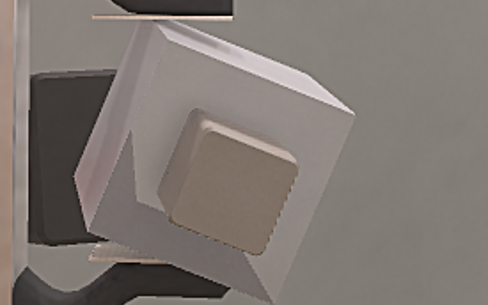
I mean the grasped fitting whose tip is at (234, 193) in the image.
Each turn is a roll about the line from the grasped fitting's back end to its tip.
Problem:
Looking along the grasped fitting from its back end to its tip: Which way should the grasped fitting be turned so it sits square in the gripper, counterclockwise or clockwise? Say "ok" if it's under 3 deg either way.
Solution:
clockwise
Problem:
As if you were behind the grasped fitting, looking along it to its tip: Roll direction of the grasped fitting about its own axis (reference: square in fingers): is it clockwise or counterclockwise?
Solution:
counterclockwise
